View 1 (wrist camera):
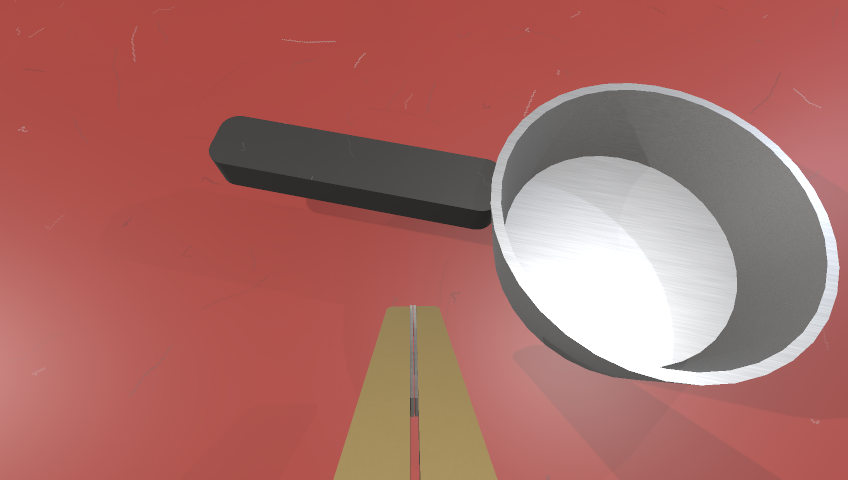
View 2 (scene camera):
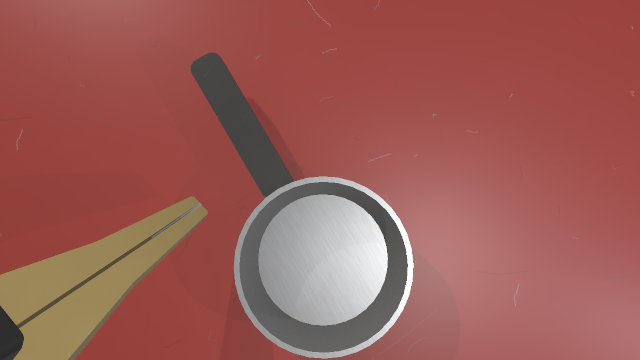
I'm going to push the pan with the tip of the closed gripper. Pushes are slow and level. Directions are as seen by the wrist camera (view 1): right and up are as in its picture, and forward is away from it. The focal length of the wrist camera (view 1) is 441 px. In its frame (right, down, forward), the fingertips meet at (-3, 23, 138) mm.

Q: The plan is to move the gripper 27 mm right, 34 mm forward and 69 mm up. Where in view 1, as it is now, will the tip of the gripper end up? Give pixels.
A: (483, 120)

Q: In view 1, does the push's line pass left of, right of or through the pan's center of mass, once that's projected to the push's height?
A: Left of it

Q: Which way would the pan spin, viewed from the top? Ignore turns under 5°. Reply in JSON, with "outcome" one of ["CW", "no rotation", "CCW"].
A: {"outcome": "CW"}
